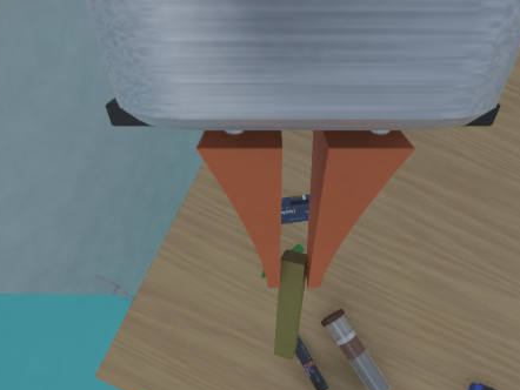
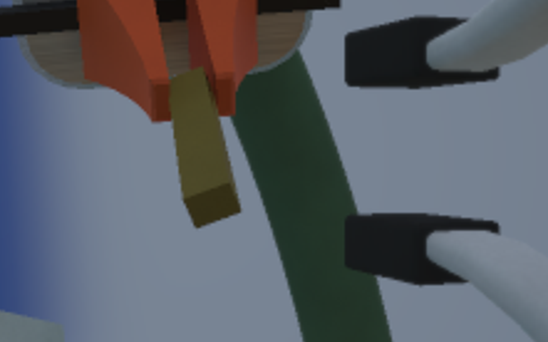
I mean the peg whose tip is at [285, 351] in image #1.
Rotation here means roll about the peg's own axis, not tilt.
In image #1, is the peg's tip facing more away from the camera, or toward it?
away
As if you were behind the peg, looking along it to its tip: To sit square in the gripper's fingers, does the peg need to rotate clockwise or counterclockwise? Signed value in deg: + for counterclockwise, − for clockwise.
18.1
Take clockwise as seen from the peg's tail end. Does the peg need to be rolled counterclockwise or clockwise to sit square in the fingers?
counterclockwise
